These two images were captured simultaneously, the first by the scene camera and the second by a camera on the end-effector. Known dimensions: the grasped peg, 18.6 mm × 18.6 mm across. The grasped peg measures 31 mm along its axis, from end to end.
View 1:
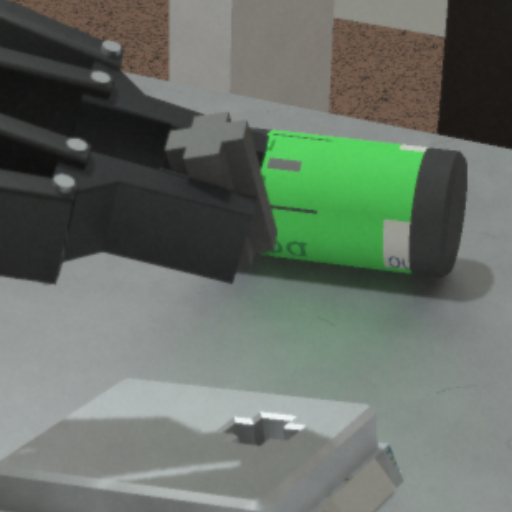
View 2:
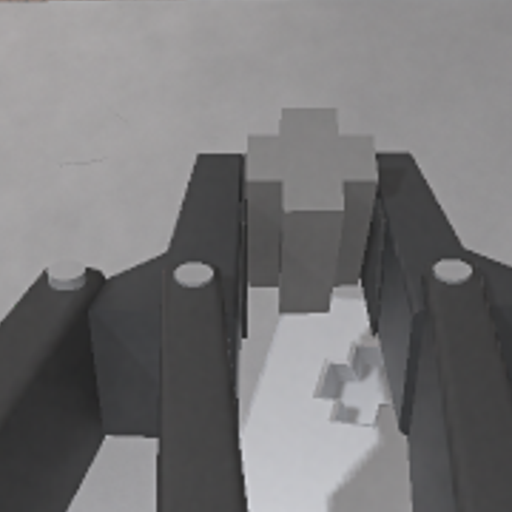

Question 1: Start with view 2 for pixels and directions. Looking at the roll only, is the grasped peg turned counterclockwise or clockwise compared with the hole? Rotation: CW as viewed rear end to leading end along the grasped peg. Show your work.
Across its leading end, its midline runs from (248, 266) to (355, 265)
Matched to the hole, that would run from (250, 252) to (354, 279)
So it's rolled about 18° counterclockwise
=> Counterclockwise
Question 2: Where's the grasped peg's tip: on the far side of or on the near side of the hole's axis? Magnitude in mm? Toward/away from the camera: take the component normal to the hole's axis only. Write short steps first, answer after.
View 2: leading end at (302, 266), hole at (363, 382)
View 1: leading end at (239, 246), hole at (260, 428)
Let g be the gap along the axis, d the offset away from view 2's camera, and s the offset to the right in view 2
s ≈ -1.3 mm
In view 2 it looks 22.7 mm out along the axis: 0.51 g + 0.86 d + 0.01 s = 22.7
In view 1 it looks 44.3 mm out along the axis: 0.93 g + 0.05 d - 0.36 s = 44.3
Solving: g = 47.2 mm, d = -1.6 mm
=> Near side, 1.6 mm
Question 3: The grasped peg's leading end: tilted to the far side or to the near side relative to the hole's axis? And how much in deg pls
Far side, 12 deg
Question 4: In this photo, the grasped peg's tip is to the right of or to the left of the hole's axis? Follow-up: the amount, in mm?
Left, 1.3 mm
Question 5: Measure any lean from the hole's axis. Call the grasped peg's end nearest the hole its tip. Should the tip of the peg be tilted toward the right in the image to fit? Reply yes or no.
yes
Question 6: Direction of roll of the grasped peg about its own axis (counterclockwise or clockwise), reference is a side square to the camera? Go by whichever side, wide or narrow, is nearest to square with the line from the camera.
Counterclockwise
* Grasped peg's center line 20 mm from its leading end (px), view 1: (218, 175)
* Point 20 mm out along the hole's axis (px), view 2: (342, 336)
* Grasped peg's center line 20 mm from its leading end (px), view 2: (307, 200)
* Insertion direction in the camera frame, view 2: [0.31, 0.75, 0.59]
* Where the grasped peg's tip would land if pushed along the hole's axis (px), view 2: (360, 389)
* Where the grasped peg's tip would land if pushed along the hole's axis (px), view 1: (254, 427)
